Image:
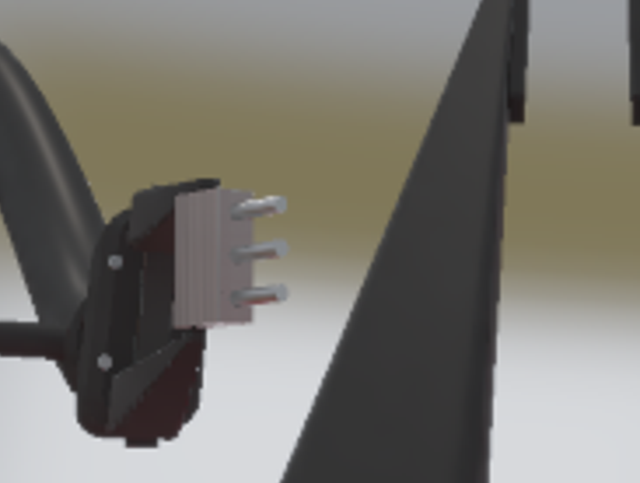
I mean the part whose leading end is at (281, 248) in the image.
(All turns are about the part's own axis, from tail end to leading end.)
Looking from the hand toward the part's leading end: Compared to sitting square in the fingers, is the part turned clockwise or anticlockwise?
Clockwise
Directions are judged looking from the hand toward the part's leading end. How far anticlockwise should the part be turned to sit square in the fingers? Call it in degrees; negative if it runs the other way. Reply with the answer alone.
+7
